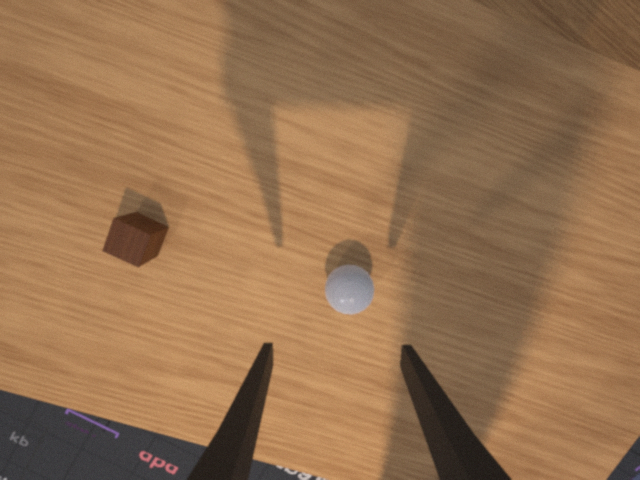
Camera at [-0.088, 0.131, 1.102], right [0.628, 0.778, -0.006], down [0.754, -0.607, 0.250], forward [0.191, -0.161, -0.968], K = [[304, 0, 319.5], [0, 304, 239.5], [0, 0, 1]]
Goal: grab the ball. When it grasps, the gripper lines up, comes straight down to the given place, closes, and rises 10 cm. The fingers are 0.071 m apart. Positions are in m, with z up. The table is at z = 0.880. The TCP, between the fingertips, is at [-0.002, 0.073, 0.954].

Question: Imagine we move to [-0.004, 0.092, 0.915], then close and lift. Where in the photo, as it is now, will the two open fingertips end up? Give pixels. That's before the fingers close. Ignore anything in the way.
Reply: [301, 299] and [407, 301]

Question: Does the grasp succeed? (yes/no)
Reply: no

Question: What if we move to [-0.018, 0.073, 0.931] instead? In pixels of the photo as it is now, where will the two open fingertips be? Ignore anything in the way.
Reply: [262, 312] and [376, 314]

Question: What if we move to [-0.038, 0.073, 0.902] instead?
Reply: [250, 272] and [352, 274]

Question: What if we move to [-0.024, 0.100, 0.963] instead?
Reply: [283, 304] and [425, 306]

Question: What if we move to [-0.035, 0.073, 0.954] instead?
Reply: [232, 310] and [364, 312]

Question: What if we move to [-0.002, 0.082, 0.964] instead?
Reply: [284, 355] and [421, 357]

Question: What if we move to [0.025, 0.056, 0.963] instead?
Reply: [279, 413] and [407, 415]

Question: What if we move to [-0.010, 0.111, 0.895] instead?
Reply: [318, 266] and [417, 268]
